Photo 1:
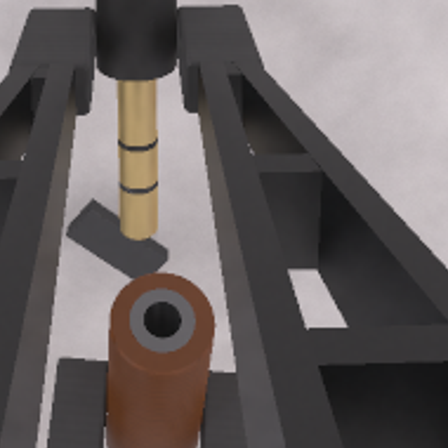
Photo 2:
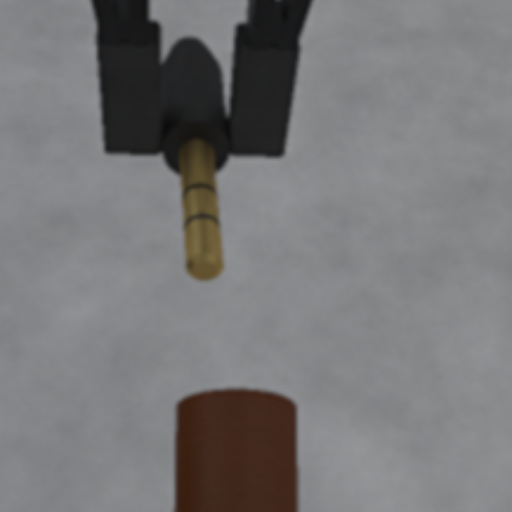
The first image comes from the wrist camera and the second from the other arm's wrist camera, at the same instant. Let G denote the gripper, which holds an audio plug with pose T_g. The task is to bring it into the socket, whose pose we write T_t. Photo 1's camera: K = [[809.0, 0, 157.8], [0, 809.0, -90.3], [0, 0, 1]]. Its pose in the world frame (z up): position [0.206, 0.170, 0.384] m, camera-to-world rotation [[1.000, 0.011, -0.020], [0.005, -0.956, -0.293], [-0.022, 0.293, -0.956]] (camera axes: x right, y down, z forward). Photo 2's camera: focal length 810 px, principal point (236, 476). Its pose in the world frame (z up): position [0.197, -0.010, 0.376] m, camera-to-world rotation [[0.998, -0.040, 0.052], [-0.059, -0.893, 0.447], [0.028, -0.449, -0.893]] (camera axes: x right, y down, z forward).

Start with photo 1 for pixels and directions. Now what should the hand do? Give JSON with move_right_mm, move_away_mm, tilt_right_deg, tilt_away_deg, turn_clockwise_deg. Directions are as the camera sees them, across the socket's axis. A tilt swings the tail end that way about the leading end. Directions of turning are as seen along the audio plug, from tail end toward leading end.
{"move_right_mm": 5.1, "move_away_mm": -0.8, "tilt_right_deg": 4, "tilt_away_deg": -19, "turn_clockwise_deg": 0}
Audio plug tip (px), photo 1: (139, 231)
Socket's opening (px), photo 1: (162, 319)
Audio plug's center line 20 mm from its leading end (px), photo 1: (137, 122)
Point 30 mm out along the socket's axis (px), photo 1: (171, 212)
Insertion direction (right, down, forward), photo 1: [-0.05, 0.84, 0.54]
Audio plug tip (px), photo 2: (205, 271)
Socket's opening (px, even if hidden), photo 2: (236, 406)
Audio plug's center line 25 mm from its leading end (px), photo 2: (197, 169)
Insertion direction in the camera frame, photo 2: [0.00, 0.98, -0.20]
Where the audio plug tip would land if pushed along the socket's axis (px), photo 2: (204, 407)
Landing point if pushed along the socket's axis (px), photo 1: (134, 312)

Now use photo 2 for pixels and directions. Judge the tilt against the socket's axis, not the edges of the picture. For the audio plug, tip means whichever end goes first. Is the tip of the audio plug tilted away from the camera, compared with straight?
No

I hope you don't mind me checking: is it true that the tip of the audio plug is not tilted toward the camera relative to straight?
No

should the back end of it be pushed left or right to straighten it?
right
